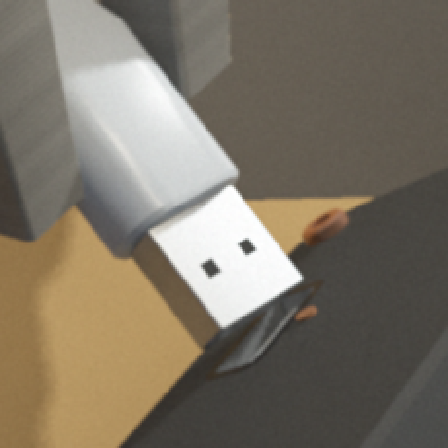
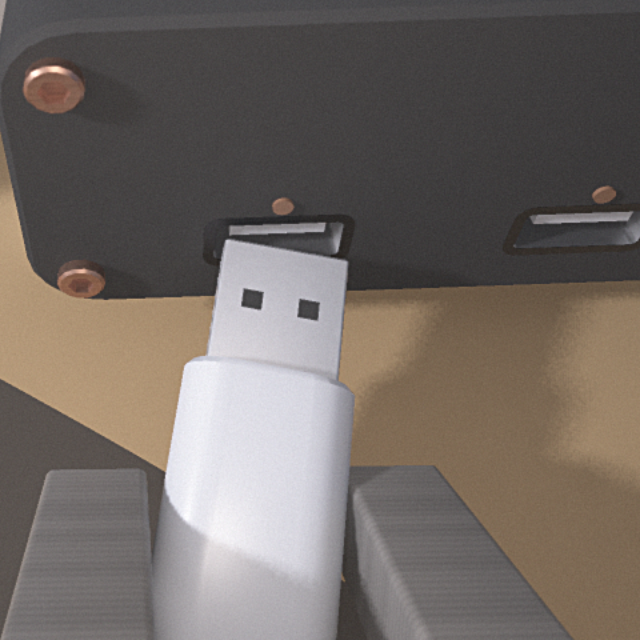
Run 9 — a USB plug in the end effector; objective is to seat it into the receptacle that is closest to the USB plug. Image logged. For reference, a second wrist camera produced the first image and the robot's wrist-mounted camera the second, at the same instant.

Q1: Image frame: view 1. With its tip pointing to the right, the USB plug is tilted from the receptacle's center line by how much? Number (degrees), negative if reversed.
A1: 3
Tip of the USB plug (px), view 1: (253, 315)
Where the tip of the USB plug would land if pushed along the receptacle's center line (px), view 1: (263, 331)
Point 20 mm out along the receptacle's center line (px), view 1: (151, 158)
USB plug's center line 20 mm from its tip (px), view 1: (131, 155)
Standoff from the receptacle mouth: 2 mm

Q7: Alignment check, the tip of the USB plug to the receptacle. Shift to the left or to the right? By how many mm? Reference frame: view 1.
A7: 0 mm

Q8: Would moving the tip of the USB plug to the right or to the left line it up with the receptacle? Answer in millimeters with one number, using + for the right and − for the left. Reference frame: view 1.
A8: 0
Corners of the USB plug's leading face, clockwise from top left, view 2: (226, 237), (349, 259), (339, 274), (222, 252)
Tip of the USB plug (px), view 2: (283, 256)

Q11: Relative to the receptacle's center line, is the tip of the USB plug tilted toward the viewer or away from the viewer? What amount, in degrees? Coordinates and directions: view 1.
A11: 22 degrees toward

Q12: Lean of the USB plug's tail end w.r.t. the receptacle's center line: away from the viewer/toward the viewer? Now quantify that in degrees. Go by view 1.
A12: 22 degrees away

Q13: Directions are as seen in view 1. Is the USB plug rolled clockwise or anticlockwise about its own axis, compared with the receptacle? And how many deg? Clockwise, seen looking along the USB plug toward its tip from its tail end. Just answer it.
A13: 3 degrees clockwise
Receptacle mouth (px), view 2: (277, 240)
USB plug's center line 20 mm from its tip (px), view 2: (257, 466)
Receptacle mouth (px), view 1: (265, 329)
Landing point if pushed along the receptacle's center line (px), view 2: (281, 240)
